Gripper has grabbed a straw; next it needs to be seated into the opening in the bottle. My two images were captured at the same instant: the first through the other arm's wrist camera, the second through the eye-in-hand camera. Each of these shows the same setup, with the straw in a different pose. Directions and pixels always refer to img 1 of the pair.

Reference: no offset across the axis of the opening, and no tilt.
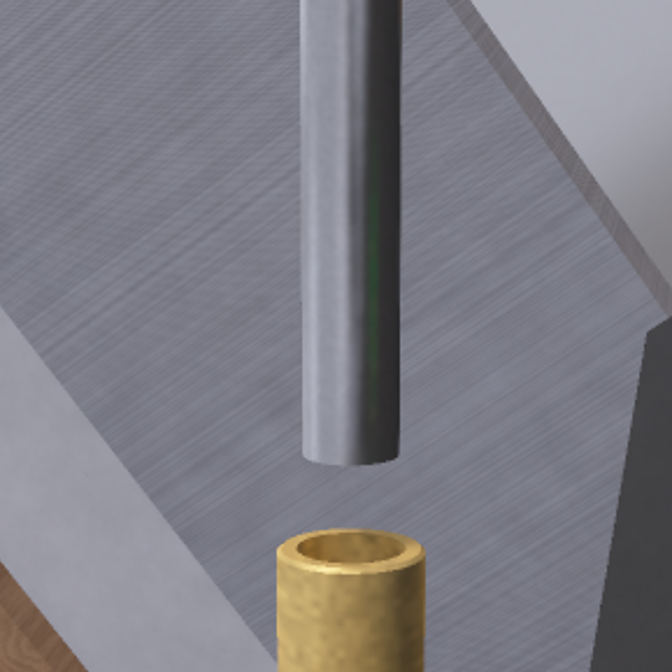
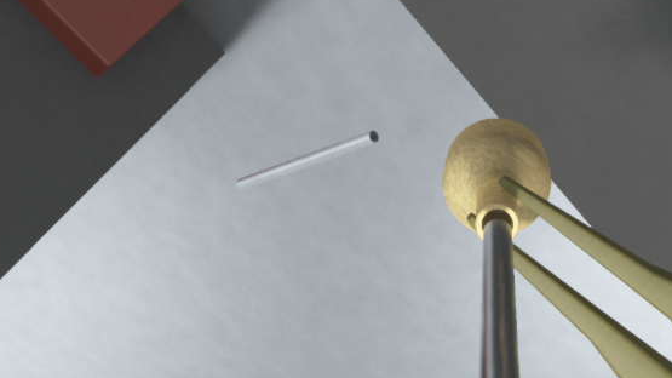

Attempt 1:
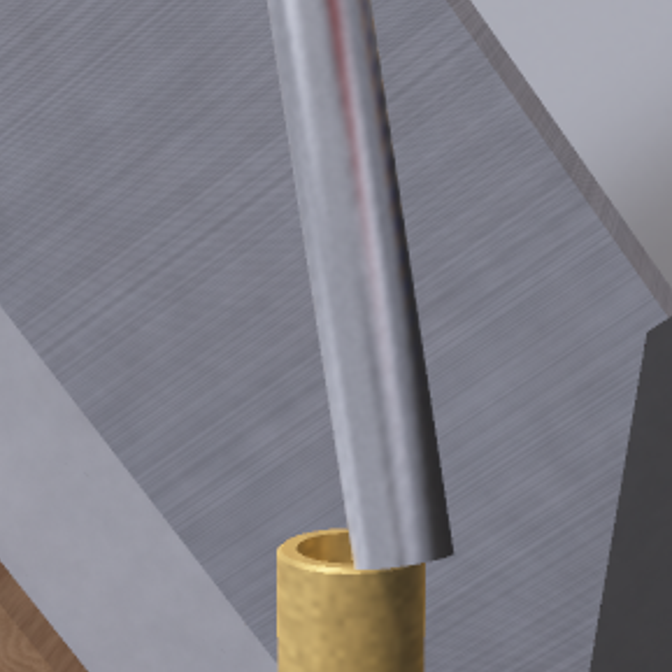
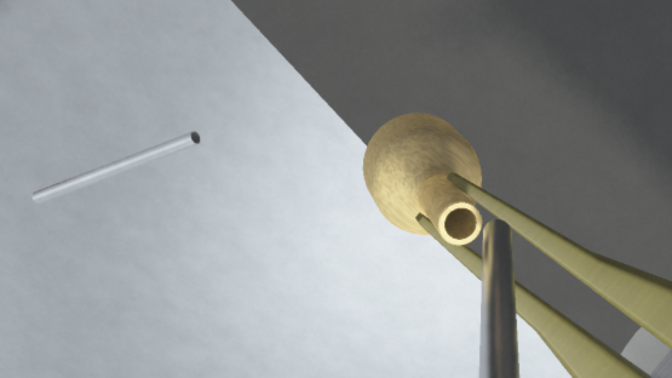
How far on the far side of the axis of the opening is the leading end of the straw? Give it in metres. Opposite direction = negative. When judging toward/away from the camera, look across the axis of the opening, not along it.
-0.010

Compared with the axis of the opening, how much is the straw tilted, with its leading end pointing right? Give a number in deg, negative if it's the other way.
+9

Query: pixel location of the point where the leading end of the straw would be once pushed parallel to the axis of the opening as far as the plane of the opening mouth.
[403, 581]

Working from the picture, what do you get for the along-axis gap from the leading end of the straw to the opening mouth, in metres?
0.002

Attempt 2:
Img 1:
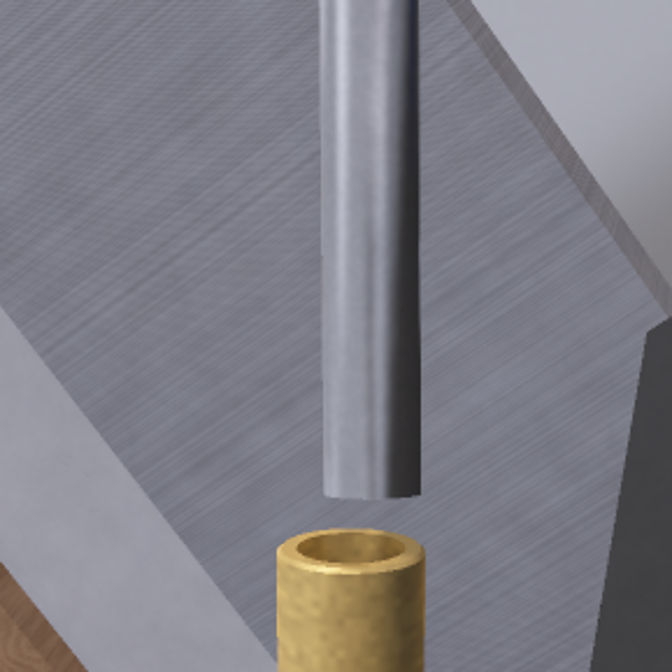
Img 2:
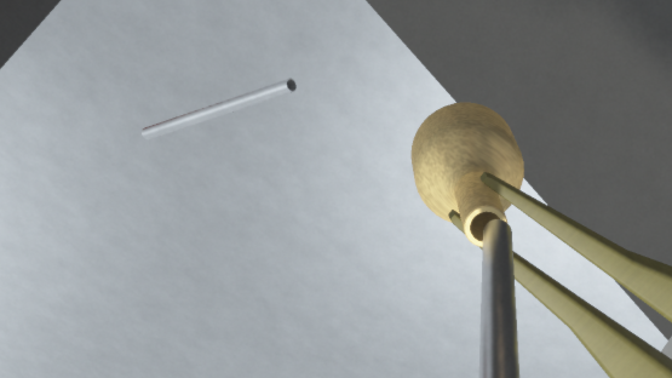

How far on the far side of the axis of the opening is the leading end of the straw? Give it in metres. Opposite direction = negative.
-0.002

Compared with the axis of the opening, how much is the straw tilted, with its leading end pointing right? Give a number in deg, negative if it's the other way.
0

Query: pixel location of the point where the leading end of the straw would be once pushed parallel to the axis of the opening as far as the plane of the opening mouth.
[372, 554]

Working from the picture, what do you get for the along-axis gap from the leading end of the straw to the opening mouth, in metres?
0.006

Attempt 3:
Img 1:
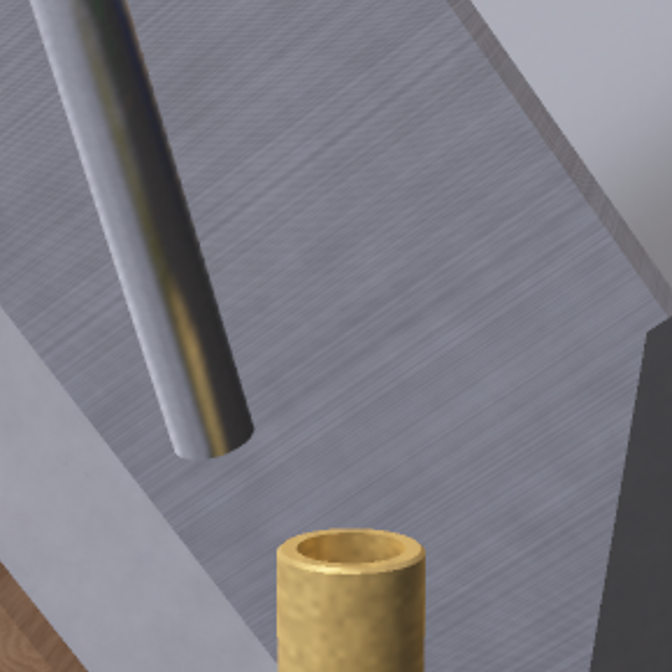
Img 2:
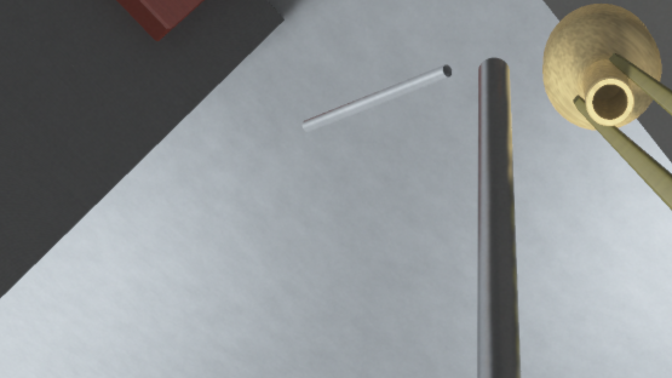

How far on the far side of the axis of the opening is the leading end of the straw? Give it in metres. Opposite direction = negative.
+0.030

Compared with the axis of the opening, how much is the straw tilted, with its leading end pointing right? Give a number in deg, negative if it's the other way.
+14

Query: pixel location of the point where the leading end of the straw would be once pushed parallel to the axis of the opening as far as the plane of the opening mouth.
[214, 466]

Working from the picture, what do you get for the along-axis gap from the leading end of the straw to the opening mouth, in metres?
0.003

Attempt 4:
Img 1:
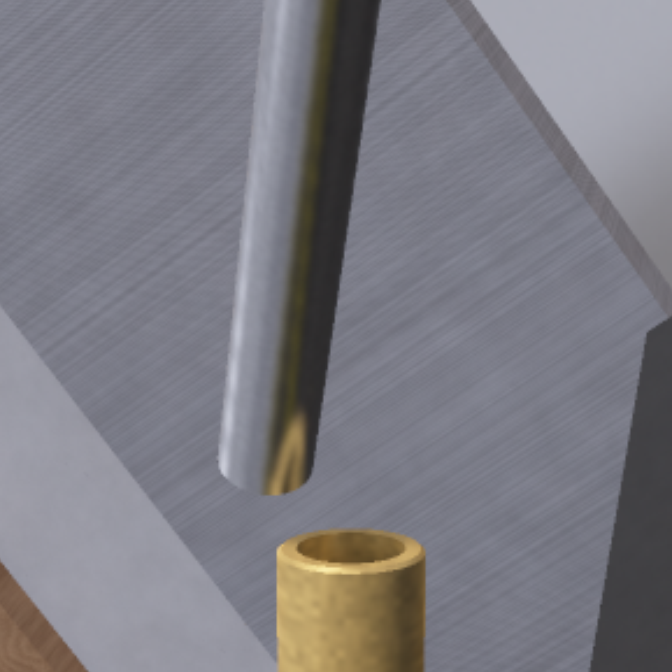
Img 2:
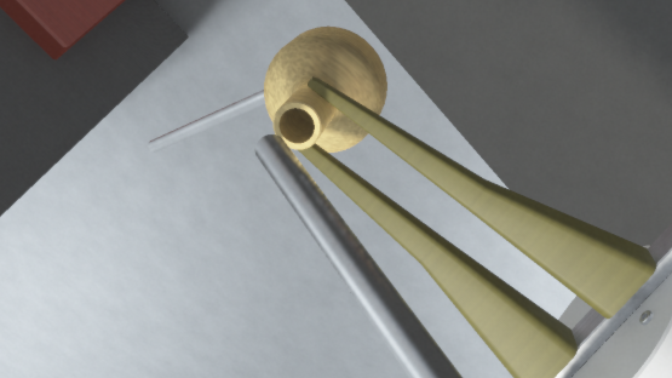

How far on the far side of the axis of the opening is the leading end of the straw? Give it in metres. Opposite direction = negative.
+0.002

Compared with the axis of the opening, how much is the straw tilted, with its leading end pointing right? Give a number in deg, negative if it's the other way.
-6

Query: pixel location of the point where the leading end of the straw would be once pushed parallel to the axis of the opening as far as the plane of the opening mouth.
[266, 542]

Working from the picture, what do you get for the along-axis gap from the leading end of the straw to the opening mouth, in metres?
0.007
